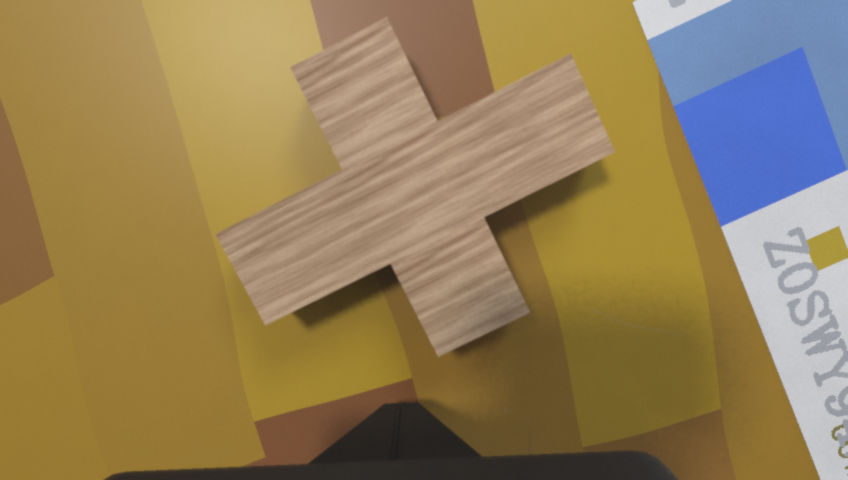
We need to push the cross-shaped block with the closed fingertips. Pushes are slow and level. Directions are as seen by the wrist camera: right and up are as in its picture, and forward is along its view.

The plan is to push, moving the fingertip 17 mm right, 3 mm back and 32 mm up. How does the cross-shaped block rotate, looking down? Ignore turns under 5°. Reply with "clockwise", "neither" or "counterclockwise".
counterclockwise

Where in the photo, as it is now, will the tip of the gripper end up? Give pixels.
(465, 307)

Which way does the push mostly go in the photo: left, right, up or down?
up

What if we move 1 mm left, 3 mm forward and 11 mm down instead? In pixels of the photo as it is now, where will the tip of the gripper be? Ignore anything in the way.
(400, 455)

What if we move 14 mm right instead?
(453, 420)
